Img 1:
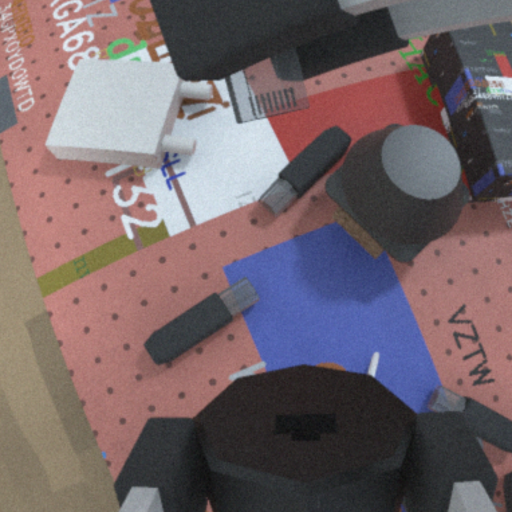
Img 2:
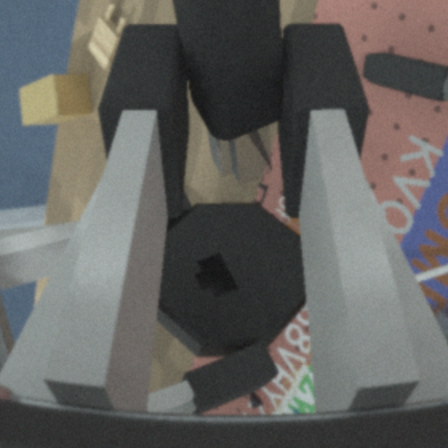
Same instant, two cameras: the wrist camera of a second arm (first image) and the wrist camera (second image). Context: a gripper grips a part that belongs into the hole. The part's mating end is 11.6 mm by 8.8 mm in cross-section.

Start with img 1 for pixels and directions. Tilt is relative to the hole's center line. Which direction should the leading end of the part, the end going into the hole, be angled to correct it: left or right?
left
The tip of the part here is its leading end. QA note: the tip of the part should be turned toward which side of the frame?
Left
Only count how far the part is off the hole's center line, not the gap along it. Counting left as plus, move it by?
-3.4 mm
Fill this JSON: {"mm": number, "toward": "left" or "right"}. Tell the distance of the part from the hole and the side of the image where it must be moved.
{"mm": 3.4, "toward": "right"}
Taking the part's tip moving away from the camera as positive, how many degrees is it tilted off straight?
6.0°
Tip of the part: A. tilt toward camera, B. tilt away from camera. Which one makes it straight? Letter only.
A
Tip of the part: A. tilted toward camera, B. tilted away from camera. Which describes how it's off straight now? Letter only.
B
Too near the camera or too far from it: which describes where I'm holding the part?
Too far from it.
